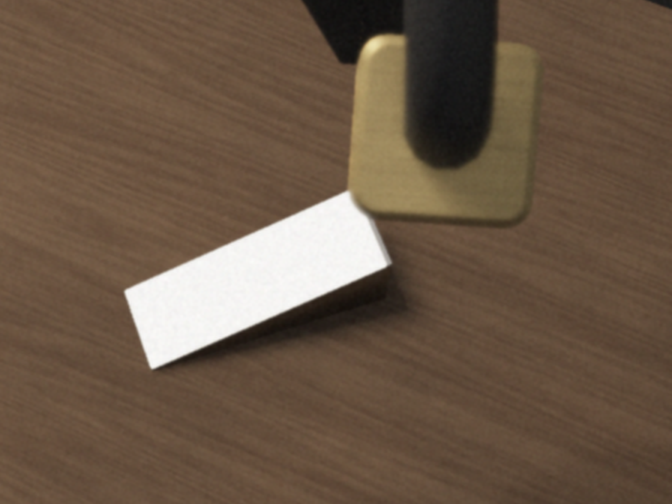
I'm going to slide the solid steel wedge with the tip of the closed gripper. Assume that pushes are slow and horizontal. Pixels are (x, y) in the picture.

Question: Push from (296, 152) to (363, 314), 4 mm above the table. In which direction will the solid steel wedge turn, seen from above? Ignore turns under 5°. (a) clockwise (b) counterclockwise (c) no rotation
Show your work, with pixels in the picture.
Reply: In the picture, it goes mostly down.
The center of mass is at (286, 275). Projected to the push's height, it's at (286, 281).
The push's line passes right of the center of mass.
Pushing down, right of the center of mass, turns it clockwise.
Answer: a
